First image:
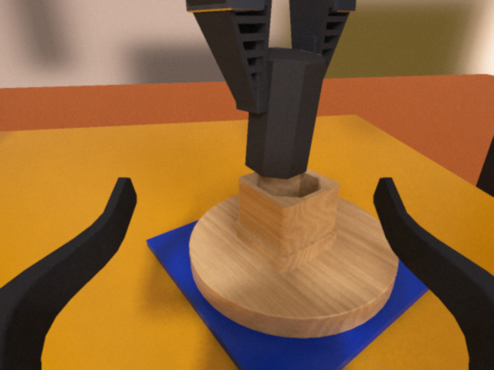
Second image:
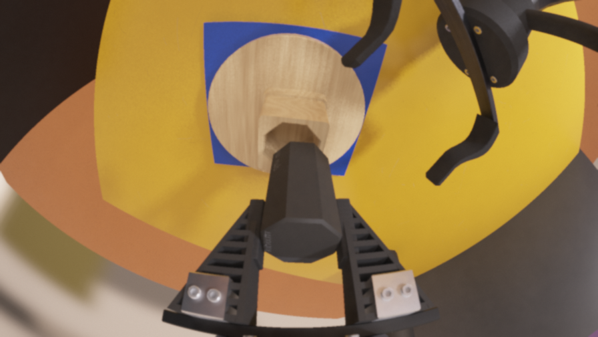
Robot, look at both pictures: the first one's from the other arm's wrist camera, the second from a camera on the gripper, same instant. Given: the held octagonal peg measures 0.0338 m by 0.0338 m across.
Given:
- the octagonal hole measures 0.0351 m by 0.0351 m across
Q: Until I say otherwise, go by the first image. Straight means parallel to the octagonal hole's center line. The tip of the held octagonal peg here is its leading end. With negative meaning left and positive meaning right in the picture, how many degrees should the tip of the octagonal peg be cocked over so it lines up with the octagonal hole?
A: 5°
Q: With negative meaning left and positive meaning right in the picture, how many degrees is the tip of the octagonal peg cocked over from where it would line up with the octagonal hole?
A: -5°
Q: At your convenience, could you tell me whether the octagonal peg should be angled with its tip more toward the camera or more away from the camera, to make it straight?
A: Toward
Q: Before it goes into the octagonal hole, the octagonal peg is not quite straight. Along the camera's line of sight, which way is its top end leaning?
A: Toward the camera
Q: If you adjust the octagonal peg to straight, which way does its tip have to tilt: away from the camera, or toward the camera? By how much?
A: Toward the camera, 4 degrees
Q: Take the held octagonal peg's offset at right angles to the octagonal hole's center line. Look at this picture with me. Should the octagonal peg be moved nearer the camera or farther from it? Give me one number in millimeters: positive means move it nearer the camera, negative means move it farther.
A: -1.1 mm
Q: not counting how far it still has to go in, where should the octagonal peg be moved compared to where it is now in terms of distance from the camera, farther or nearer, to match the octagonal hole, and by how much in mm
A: farther, 1.1 mm
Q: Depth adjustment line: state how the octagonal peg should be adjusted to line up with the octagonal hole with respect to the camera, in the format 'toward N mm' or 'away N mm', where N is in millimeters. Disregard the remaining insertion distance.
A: away 1.1 mm
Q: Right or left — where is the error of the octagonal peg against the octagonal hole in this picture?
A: Left
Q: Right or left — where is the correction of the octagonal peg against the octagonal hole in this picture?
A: Right
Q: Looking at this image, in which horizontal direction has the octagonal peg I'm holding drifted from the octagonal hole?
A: To the left.
